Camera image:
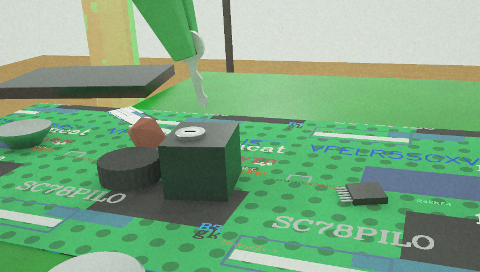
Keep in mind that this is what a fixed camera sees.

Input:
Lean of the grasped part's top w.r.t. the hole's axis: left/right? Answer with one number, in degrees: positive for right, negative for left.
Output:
-10

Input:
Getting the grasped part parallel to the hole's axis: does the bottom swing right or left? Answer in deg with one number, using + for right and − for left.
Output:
-10

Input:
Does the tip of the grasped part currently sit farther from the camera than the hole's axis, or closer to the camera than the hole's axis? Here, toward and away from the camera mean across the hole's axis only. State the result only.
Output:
Farther

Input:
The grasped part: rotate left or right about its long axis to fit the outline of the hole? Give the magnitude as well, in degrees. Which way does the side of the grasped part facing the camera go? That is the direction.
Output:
Can't tell exactly from this view: somewhere between 3° left and 43° right. I'd look again from closer, or from another side.
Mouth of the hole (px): (190,131)
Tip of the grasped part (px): (204,106)
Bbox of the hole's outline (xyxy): [184, 130, 196, 132]
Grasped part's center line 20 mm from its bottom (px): (197,78)
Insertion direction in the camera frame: [0.05, 0.94, 0.34]
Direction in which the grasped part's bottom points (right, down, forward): [0.22, 0.90, 0.38]

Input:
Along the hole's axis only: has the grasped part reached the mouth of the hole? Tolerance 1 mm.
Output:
No
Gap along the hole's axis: 14 mm
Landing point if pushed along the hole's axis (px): (206,126)
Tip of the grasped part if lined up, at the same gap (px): (188,110)
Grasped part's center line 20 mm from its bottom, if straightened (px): (202,76)
